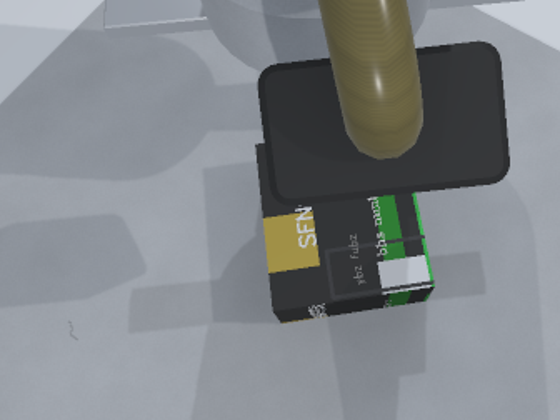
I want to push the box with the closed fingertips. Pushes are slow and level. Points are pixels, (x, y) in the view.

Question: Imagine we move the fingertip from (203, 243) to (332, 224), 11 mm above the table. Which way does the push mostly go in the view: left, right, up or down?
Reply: right

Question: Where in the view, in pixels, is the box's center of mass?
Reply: (341, 223)

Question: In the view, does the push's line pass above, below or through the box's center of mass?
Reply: Through it

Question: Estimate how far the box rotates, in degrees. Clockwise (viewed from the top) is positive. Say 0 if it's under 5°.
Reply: 0
